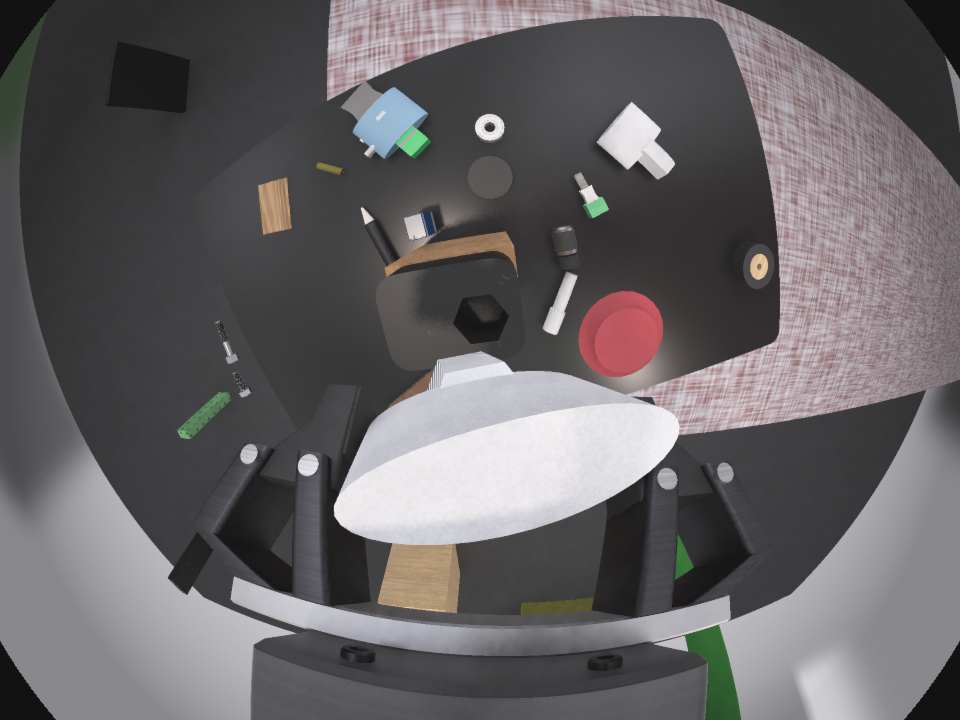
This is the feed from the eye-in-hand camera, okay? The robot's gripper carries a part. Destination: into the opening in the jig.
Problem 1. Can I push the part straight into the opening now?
Not yet. Tilt the part's rear end 10° left and 20° away from the camera, pivoting on its leading end. Move the part 0.0024 m right and 0.0008 m towards the camera. Then guide it straight in.
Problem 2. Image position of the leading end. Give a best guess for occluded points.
(465, 392)
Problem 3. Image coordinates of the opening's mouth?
(480, 319)
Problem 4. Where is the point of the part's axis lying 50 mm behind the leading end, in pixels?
(501, 443)
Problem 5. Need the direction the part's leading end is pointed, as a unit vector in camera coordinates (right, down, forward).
[-0.17, -0.10, 0.98]
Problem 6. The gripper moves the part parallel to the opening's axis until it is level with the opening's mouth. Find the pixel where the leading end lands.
(476, 320)
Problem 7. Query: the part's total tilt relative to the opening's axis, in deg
22°
